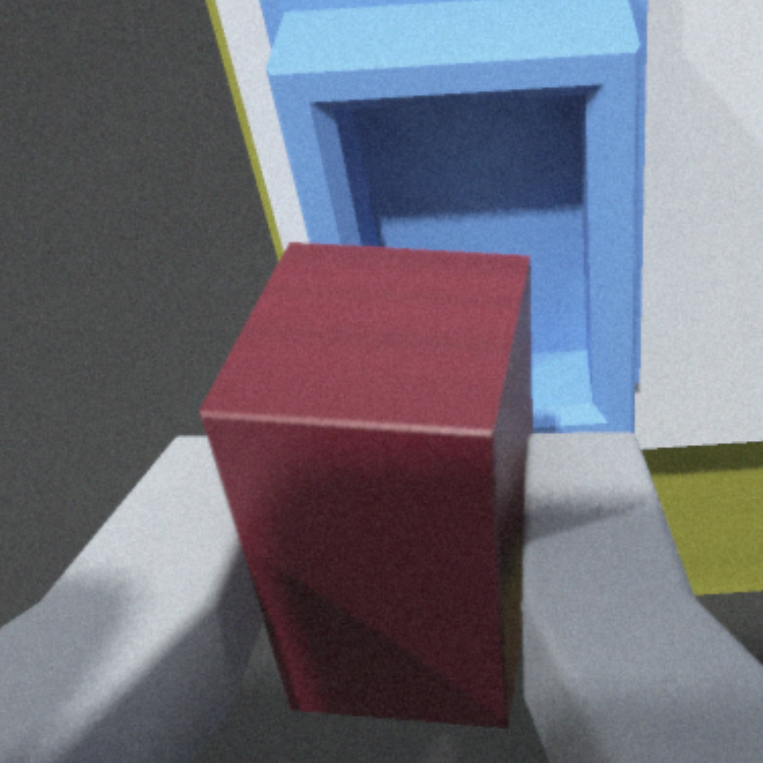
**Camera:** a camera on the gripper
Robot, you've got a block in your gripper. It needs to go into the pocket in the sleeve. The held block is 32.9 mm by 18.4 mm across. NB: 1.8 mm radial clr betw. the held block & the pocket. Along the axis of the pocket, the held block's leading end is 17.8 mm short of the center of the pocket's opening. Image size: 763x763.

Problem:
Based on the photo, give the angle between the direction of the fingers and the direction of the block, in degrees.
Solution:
15

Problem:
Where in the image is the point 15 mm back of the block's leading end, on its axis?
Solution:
[390, 540]

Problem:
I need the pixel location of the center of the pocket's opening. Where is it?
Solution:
[479, 285]

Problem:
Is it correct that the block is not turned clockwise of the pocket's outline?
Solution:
No

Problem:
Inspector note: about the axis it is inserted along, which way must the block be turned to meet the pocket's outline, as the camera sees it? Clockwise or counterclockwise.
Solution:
counterclockwise

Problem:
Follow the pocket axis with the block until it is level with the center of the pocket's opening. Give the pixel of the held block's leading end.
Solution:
[433, 289]

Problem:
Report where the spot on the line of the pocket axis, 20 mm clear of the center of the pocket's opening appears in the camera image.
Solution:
[479, 424]

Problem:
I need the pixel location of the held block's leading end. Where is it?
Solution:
[427, 412]

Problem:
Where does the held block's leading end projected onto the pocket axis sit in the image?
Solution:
[479, 407]

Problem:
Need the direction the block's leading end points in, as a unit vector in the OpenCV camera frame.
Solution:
[0.09, -0.68, 0.73]

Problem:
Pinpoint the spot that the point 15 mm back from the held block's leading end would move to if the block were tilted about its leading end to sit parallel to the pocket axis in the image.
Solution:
[420, 545]

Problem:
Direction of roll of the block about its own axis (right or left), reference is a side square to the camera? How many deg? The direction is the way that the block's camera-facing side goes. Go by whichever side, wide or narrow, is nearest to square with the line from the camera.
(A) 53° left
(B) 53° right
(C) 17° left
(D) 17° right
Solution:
C

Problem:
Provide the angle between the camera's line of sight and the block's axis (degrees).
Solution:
43

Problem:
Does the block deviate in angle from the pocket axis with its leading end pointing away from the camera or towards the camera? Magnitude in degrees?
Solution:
1° away

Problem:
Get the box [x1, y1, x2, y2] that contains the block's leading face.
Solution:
[290, 240, 535, 547]
